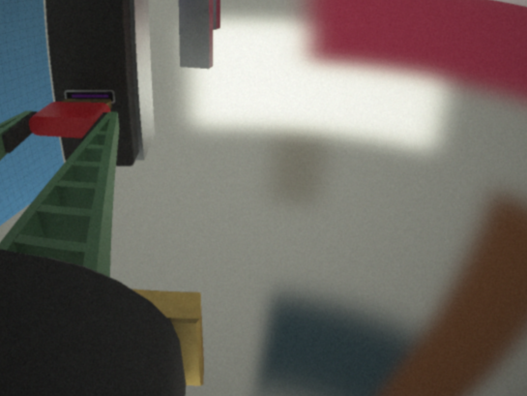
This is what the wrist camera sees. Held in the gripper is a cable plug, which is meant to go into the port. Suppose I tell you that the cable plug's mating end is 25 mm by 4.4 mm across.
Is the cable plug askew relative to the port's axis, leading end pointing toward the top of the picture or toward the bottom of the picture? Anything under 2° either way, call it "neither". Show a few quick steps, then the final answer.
Leading end at (87, 103)
30 mm back along its center line: (61, 126)
If it were straight, that would be at (63, 127)
The difference has a component of 0.3 px toward the top of the picture
At about 2.3 px/mm, that's 0.3 / 2.3 = 0.1 mm
Its tail end leans asin(0.1 / 30) = 0° that way
Final answer: neither
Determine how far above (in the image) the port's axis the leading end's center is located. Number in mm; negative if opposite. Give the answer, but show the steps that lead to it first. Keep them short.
Leading end at (87, 103), port at (89, 96)
Gap along the axis ≈ 7.3 mm
Pushed straight in, it lands at (92, 98)
Its miss has a component of 1.9 px toward the bottom of the picture
Scale that way ≈ 1.91 px/mm
Offset = 1.9 / 1.91 = 1.0 mm
Final answer: -1.0
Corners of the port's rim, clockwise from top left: (65, 91), (112, 91), (113, 101), (67, 101)
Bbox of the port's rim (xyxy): [65, 91, 113, 101]
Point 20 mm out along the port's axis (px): (74, 110)
